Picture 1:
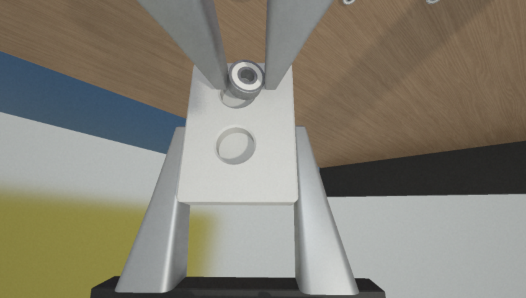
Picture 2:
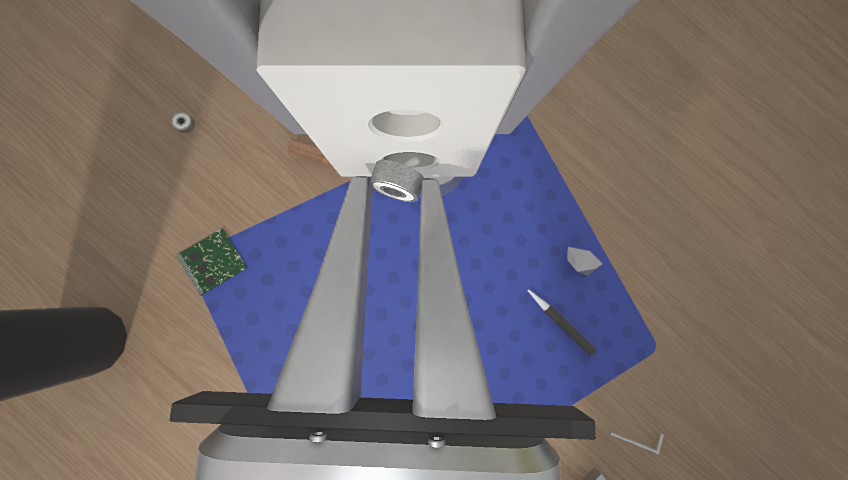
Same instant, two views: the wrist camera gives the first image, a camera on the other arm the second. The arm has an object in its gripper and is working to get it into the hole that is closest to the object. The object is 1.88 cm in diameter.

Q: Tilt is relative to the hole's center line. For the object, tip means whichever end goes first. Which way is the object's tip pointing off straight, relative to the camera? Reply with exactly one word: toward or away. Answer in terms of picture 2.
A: away

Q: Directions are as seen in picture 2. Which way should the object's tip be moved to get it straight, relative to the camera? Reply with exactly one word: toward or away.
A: toward

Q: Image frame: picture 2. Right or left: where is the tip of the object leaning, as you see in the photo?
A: right

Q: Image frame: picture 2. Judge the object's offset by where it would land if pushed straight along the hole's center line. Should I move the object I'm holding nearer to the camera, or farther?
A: I should move it nearer.

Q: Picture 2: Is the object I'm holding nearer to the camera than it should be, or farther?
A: It's farther than it should be.
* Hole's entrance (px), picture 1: (237, 91)
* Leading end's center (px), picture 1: (244, 84)
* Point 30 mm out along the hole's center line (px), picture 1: (228, 49)
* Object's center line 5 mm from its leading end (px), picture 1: (246, 78)
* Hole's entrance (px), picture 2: (410, 162)
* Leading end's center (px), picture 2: (400, 172)
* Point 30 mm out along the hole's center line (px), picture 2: (410, 244)
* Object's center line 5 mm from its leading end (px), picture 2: (395, 184)
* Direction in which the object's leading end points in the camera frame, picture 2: [0.30, -0.94, 0.17]
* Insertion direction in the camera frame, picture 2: [0.00, -0.99, 0.11]
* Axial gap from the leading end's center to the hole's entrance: 3 mm
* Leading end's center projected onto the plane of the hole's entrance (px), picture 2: (400, 164)
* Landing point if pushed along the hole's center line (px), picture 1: (244, 87)

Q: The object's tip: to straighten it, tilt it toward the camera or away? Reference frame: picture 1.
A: Toward, by 7°.
